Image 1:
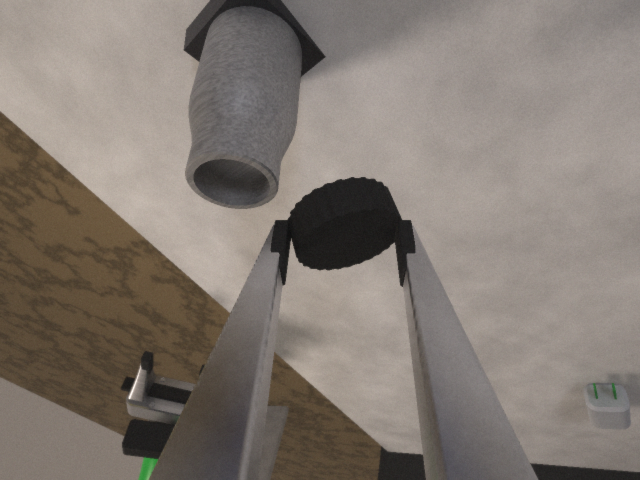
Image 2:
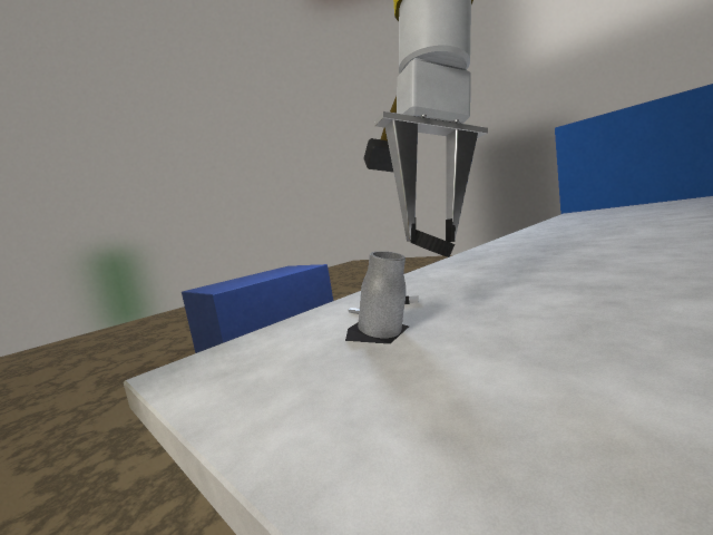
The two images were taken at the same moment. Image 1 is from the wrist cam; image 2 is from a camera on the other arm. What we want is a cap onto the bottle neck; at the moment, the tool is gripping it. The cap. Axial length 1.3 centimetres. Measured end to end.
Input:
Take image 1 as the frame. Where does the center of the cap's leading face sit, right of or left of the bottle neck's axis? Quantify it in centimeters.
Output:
Right, 4.04 cm

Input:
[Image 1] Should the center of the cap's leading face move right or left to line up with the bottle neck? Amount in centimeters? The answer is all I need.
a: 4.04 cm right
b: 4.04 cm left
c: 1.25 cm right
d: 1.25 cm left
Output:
b

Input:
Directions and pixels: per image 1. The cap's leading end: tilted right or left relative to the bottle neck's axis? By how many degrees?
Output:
Left, 16 degrees

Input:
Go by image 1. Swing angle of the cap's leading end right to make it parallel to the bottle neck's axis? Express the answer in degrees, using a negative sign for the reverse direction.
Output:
16

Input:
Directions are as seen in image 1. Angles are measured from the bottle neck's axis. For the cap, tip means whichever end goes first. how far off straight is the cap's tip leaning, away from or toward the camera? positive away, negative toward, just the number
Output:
+3°

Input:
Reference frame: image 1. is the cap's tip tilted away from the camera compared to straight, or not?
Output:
yes
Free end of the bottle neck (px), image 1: (232, 184)
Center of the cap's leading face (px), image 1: (339, 212)
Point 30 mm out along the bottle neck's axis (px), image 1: (219, 256)
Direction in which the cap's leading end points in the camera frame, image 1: [-0.26, -0.83, 0.49]
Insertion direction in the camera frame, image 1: [0.03, -0.87, 0.49]
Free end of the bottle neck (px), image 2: (387, 255)
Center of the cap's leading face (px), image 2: (429, 249)
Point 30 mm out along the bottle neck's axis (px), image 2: (391, 223)
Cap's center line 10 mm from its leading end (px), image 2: (433, 240)
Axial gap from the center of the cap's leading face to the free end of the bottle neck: 0.75 cm
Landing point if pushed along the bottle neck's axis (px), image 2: (428, 257)
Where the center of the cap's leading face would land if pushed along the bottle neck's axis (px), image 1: (339, 196)

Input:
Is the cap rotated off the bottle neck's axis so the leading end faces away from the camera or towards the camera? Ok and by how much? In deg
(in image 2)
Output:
Towards, 8 degrees

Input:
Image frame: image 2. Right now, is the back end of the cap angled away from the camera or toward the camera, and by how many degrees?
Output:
Away from the camera, 8 degrees
